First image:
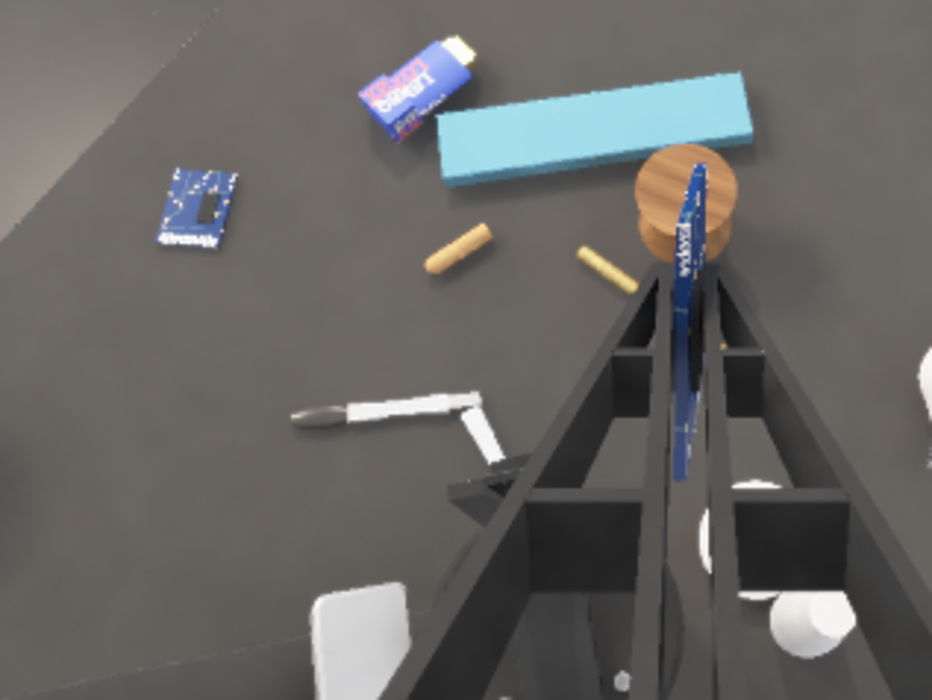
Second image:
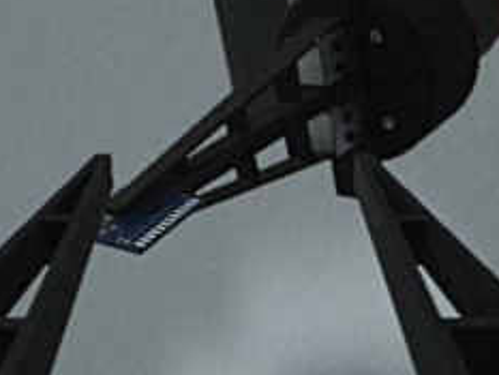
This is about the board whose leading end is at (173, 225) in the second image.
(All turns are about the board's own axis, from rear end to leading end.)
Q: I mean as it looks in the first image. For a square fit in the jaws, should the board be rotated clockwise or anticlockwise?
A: Anticlockwise
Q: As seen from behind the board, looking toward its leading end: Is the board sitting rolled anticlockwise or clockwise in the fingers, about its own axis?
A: Clockwise
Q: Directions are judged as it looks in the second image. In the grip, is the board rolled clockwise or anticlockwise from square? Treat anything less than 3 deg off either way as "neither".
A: Anticlockwise
